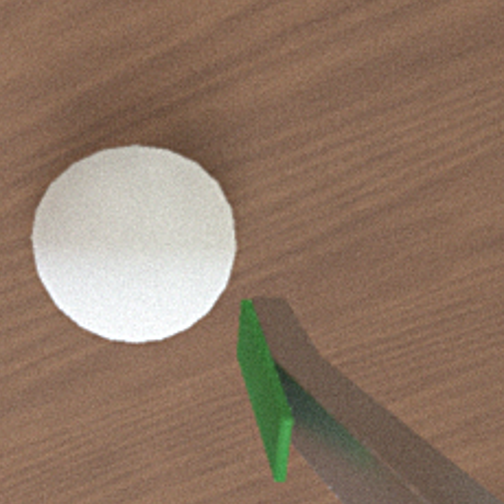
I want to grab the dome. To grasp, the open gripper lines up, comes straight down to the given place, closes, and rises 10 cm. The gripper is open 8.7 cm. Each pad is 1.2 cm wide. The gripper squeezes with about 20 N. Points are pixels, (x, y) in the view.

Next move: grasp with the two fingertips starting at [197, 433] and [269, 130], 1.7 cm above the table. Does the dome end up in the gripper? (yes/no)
no
